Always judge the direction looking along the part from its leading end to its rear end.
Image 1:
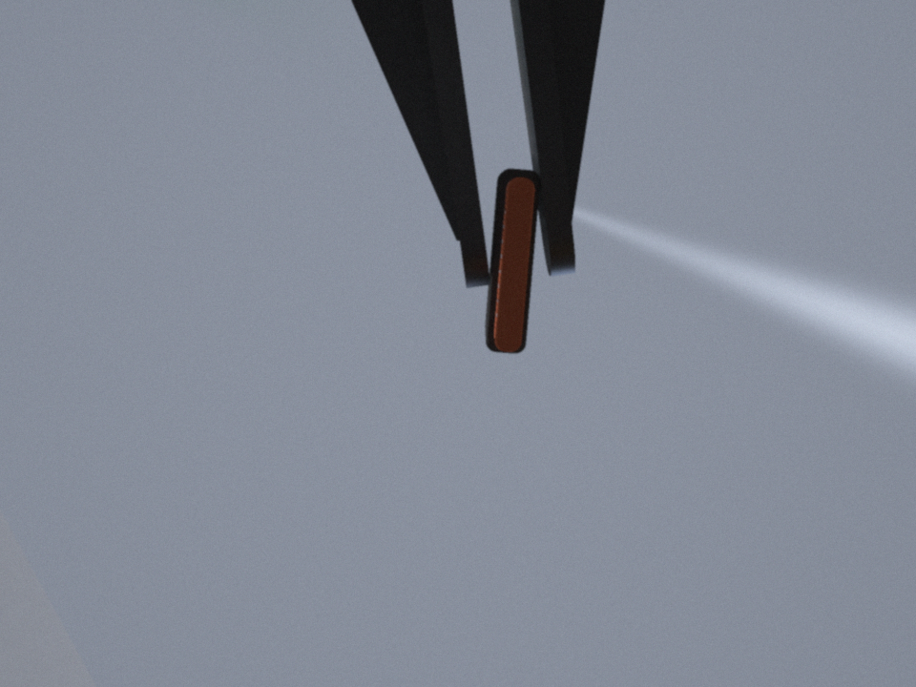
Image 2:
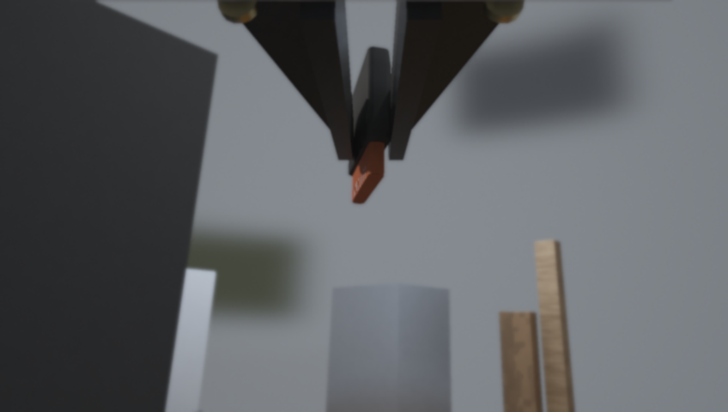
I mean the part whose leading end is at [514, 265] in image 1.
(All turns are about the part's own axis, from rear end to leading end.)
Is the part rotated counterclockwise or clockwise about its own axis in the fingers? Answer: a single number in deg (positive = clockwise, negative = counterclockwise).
12.5
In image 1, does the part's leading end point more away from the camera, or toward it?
Toward
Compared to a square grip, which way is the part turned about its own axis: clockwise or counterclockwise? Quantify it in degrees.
Clockwise, 12.5°
